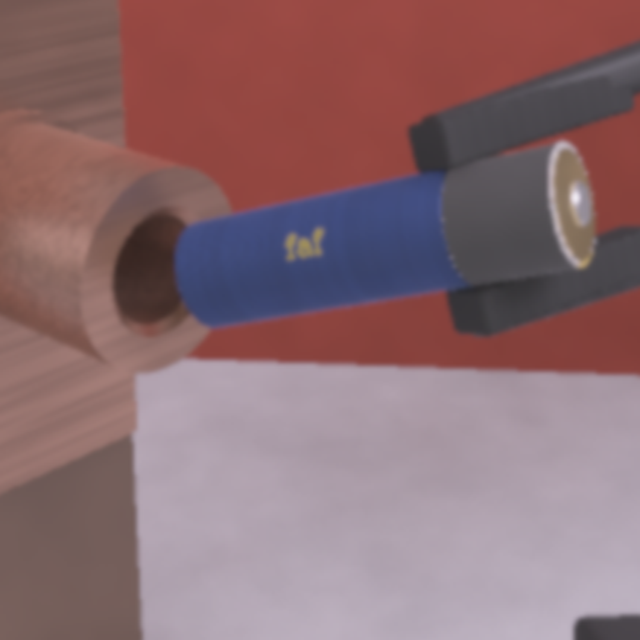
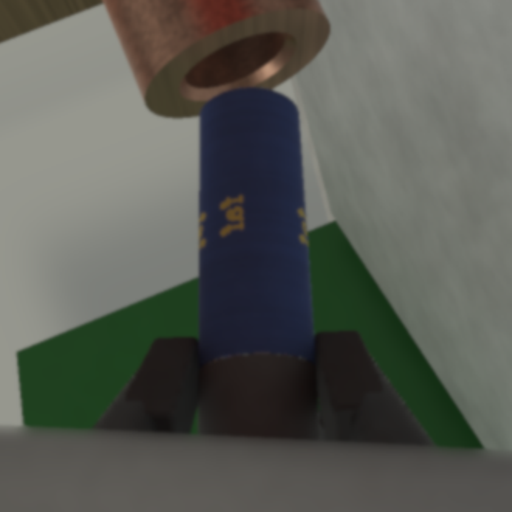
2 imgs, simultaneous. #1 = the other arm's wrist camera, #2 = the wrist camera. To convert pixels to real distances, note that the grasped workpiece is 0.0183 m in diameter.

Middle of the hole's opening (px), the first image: [162, 272]
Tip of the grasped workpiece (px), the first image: [205, 275]
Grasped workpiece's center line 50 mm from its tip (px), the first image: [478, 223]
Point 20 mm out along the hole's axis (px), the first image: [245, 303]
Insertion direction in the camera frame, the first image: [-0.73, -0.33, 0.60]
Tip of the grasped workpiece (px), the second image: [249, 116]
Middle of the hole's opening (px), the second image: [238, 68]
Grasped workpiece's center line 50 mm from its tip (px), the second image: [257, 384]
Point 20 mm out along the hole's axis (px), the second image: [280, 163]
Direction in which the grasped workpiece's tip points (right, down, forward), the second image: [-0.02, -0.88, 0.47]
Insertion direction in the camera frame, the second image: [-0.38, -0.90, 0.21]
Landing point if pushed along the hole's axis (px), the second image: [229, 70]
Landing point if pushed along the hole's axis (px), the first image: [166, 261]
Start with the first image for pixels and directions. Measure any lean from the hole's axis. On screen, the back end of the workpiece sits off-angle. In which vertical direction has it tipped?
Up
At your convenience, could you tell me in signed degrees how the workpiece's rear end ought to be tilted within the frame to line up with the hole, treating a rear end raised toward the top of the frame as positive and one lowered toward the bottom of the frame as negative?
-25°
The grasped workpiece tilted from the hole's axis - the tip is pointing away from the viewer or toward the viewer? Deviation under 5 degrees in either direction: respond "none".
none
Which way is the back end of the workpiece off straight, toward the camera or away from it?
Away from the camera, by 4°.
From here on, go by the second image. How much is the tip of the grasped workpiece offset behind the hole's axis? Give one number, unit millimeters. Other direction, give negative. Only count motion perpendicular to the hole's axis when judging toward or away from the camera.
-1.1
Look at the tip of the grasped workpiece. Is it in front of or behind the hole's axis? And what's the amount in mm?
In front, 1.1 mm
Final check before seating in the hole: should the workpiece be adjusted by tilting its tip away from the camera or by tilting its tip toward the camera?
It should be adjusted by tilting its tip 19° toward the camera.
